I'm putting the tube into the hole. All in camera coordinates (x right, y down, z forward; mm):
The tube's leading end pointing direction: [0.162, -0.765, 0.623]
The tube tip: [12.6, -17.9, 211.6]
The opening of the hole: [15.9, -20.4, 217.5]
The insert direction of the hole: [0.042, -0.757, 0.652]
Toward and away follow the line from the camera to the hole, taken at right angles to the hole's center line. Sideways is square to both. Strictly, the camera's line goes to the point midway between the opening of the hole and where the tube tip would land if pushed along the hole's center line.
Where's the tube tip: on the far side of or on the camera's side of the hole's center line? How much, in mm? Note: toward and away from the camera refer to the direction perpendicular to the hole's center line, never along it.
camera's side, 3.0 mm
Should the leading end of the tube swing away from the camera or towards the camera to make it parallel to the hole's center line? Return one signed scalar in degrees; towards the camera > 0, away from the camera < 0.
-1
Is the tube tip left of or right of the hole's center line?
left
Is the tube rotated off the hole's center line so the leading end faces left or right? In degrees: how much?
right, 7°
